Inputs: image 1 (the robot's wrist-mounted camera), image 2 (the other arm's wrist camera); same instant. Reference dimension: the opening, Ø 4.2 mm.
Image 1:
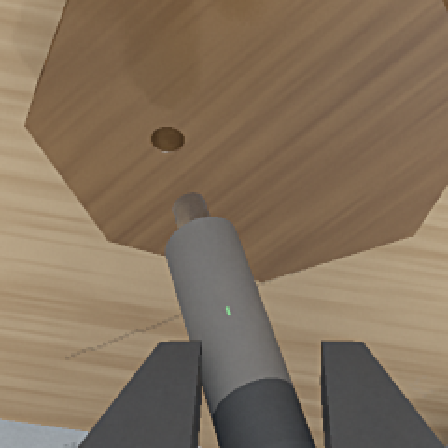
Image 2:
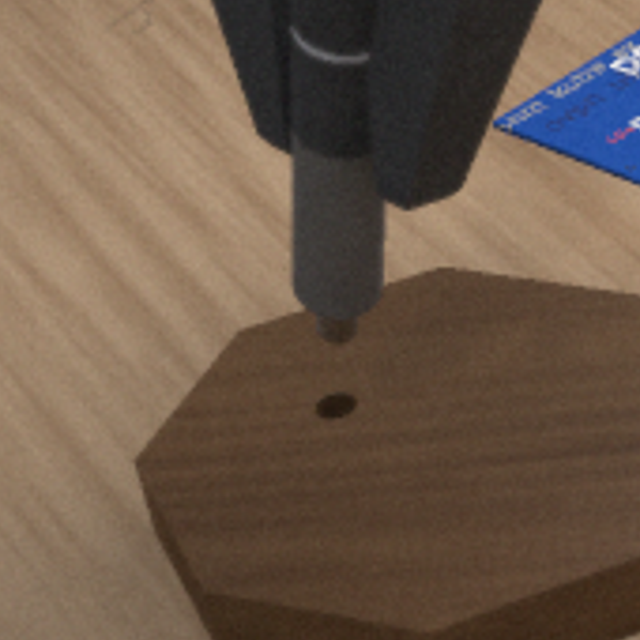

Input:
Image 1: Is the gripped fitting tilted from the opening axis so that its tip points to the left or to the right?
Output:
Left
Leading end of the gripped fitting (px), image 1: x=188, y=204
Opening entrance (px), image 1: x=167, y=140
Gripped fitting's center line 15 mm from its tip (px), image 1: x=223, y=311
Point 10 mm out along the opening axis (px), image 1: x=160, y=200
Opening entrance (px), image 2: x=335, y=405
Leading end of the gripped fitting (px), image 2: x=337, y=329
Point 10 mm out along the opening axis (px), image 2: x=316, y=320
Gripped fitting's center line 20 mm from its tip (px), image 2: x=339, y=175
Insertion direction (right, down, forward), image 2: [0.05, 0.72, 0.70]
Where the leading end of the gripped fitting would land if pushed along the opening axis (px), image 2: x=355, y=418
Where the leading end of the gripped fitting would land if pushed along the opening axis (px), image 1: x=193, y=141
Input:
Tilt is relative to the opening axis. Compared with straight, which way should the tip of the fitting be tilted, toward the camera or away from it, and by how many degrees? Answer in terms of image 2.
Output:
Toward the camera, 15°
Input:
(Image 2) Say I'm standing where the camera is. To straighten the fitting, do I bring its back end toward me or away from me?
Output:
Away
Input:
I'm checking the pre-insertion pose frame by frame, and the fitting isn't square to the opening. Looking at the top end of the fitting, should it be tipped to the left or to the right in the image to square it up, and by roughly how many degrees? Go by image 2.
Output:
To the left, about 9°
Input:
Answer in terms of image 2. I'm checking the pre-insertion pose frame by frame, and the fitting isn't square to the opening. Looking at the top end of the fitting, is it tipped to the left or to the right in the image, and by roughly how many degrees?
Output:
To the right, about 9°
